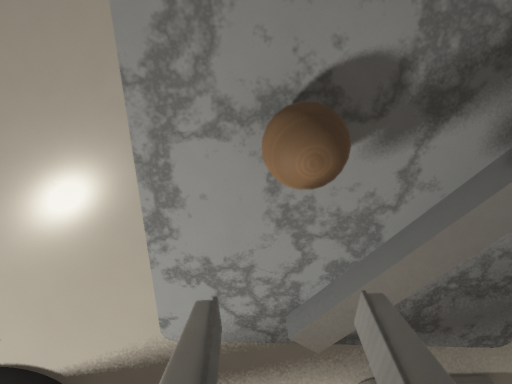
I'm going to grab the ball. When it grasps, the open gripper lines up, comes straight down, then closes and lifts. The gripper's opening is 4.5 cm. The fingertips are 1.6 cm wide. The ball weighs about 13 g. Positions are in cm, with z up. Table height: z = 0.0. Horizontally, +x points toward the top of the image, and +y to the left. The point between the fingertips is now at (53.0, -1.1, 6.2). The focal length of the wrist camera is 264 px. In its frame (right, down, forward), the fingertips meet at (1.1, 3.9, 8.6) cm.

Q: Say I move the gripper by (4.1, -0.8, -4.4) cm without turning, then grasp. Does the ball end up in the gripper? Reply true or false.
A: true
